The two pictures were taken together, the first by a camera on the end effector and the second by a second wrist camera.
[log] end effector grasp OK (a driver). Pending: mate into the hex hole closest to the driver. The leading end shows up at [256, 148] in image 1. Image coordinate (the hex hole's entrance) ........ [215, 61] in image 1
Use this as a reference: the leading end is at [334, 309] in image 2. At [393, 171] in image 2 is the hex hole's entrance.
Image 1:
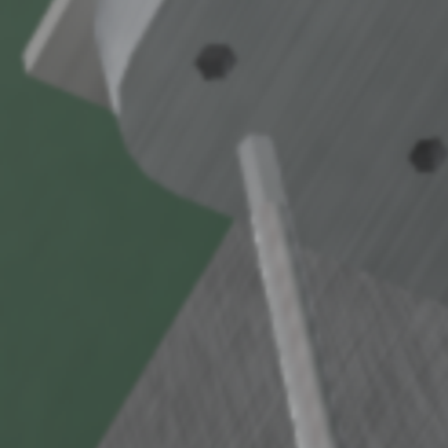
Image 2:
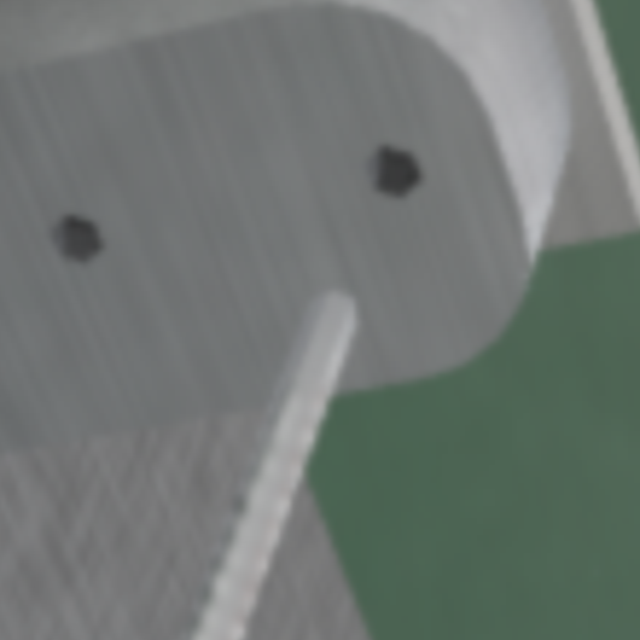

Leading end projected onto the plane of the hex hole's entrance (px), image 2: [382, 175]
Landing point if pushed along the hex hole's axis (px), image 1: [223, 64]
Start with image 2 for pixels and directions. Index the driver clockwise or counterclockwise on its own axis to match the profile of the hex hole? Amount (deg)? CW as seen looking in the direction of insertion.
Unclear from this view: somewhere between 8° clockwise and 20° counterclockwise. I'd look again from closer, or from another side.
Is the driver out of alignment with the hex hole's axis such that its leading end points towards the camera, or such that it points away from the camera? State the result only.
Away
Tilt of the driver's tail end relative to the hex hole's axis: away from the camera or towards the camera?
Towards
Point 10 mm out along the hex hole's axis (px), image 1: [236, 116]
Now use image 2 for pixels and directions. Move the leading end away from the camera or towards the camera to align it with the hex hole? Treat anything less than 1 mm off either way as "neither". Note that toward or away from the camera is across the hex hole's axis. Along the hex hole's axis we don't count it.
neither
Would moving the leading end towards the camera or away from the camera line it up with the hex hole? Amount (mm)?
Towards, 0.5 mm
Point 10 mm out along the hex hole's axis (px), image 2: [361, 260]
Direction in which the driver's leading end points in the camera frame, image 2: [0.27, -0.66, 0.70]
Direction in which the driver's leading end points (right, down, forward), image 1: [-0.11, -0.38, 0.92]
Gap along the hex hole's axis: 14.9 mm
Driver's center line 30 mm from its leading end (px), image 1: [308, 386]
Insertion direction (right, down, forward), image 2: [0.28, -0.71, 0.64]
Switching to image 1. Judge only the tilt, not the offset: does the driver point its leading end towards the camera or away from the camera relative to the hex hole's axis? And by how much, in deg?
Towards, 1°
